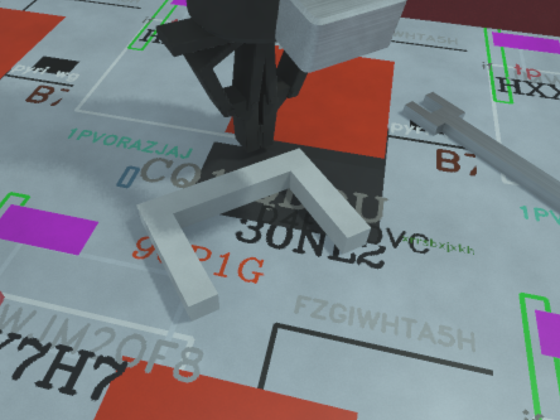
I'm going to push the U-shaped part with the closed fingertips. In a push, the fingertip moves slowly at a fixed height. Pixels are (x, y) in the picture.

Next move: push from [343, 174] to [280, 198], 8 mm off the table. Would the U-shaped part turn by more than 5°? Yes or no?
No
